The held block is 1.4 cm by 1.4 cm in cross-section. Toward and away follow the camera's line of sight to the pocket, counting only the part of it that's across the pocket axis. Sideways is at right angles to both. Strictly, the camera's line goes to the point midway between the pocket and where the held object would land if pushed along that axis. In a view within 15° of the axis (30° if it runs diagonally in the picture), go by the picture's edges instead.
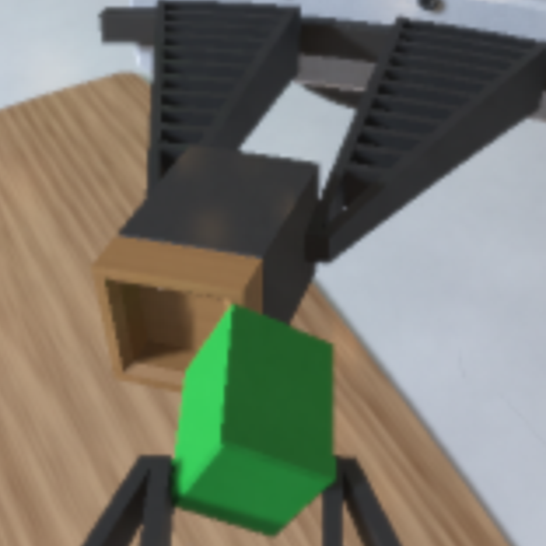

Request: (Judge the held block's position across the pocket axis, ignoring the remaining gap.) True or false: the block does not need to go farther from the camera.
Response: False

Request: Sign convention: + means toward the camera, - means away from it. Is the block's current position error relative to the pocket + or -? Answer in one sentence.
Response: The error is +.
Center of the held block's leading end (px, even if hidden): (257, 354)
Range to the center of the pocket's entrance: 11.9 cm

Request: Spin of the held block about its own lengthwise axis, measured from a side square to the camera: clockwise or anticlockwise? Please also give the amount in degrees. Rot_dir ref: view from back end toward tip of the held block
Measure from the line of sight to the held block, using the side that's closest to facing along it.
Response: 25° clockwise

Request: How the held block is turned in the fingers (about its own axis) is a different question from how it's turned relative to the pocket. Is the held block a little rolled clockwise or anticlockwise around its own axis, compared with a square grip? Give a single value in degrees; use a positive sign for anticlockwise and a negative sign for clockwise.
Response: -30
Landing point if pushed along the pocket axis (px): (265, 339)

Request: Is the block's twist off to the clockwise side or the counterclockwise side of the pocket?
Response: clockwise

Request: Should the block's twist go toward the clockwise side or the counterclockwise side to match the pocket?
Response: counterclockwise
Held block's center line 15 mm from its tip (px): (252, 446)
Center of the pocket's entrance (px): (172, 339)
